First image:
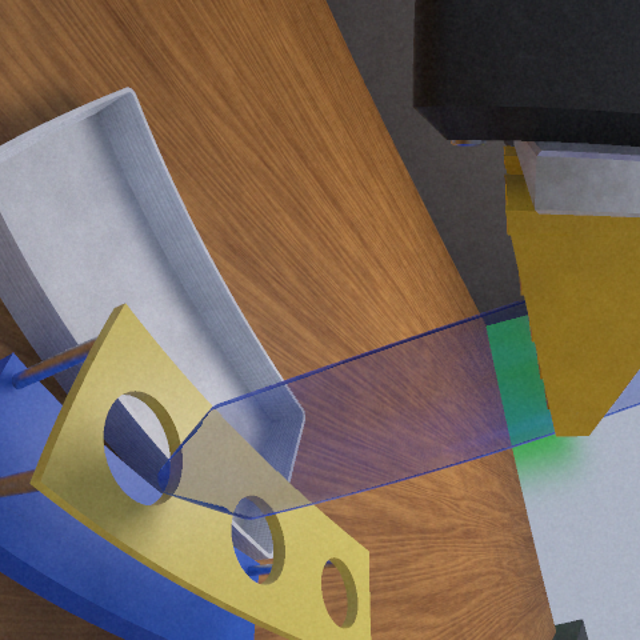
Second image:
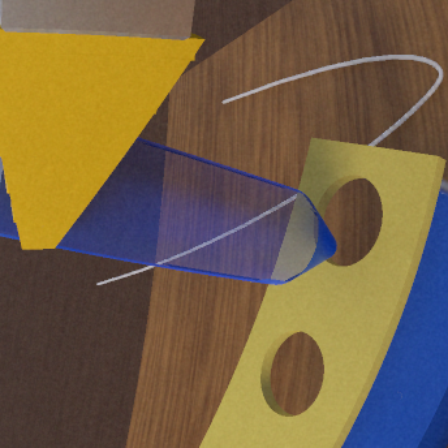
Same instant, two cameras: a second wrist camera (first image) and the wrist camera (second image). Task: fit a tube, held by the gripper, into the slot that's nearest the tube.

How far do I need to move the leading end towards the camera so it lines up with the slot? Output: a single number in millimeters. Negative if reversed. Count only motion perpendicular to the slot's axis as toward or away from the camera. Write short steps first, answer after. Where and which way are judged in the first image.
The first image: leading end at (167, 481), slot at (145, 447)
The second image: leading end at (328, 247), slot at (346, 220)
Let g be the gap along the axis, d the offset away from the first image's camera, and s the offset downward in the first image
s ≈ 9.0 mm
In the first image it looks 3.3 mm out along the axis: 0.69 g + 0.72 d - 0.03 s = 3.3
In the second image it looks 3.4 mm out along the axis: 0.62 g - 0.5 d + 0.6 s = 3.4
Solving: g = 0.4 mm, d = 4.5 mm
Answer: +4.5
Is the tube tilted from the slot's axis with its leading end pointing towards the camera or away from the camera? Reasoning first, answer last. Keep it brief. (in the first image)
If it were straight, the tube would be seen about 45° from end-on
It's seen about 47° from end-on
Its tail end leans 47 - 45 = 2° away from the camera, so its leading end points towards the camera
Answer: towards
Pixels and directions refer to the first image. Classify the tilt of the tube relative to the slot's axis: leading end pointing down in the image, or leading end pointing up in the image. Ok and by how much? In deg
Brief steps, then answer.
Leading end at (167, 481)
50 mm back along its center line: (329, 433)
If it were straight, that would be at (330, 449)
The difference has a component of 15.3 px up in the image
At about 4.74 px/mm, that's 15.3 / 4.74 = 3.2 mm
Its tail end leans asin(3.2 / 50) = 4° that way, so its leading end points down in the image
Answer: 4 degrees down
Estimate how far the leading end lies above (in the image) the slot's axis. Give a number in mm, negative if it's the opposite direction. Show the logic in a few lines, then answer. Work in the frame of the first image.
Leading end at (167, 481), slot at (145, 447)
Gap along the axis ≈ 0.4 mm
Pushed straight in, it lands at (166, 481)
Its miss has a component of 37.1 px down in the image
Scale that way ≈ 4.1 px/mm
Offset = 37.1 / 4.1 = 9.0 mm
Answer: -9.0
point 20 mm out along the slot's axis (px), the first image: (201, 435)
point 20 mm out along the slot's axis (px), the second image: (305, 209)
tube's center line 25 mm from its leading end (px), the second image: (279, 235)
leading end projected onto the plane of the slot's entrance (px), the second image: (329, 247)
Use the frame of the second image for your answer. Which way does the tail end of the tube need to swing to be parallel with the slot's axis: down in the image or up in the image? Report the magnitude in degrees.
1 degree down
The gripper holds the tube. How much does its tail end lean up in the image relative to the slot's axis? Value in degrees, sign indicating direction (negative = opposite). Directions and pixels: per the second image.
+1
